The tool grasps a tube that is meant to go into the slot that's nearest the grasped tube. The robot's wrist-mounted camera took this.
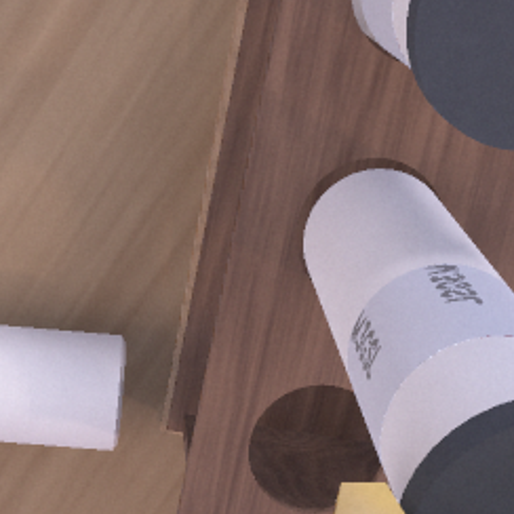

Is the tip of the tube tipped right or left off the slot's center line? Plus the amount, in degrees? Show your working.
Tip at [374, 239]
50 mm back along its center line: [422, 323]
If it were straight, that would be at [425, 318]
The difference has a component of 3.4 px left
At about 6.32 px/mm, that's 3.4 / 6.32 = 0.5 mm
Its rear end leans asin(0.5 / 50) = 1° that way, so its tip points right
So: 1° right
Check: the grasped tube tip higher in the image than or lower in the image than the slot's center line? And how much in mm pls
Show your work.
Tip at [374, 239], slot at [370, 232]
Gap along the axis ≈ 5.6 mm
Pushed straight in, it lands at [369, 232]
Its miss has a component of 0.7 px toward the top of the picture
Scale that way ≈ 5.1 px/mm
Offset = 0.7 / 5.1 = 0.1 mm
So: 0.1 mm higher
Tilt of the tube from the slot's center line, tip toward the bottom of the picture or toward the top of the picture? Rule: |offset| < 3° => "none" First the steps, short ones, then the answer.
Tip at [374, 239]
50 mm back along its center line: [422, 323]
If it were straight, that would be at [425, 318]
The difference has a component of 4.4 px toward the bottom of the picture
At about 6.11 px/mm, that's 4.4 / 6.11 = 0.7 mm
Its rear end leans asin(0.7 / 50) = 1° that way, so its tip points toward the top of the picture
So: none
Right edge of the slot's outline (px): [444, 232]
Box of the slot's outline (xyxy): [296, 157, 444, 304]
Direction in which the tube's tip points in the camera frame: [0.00, -0.43, 0.90]
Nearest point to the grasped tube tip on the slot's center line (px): [375, 240]
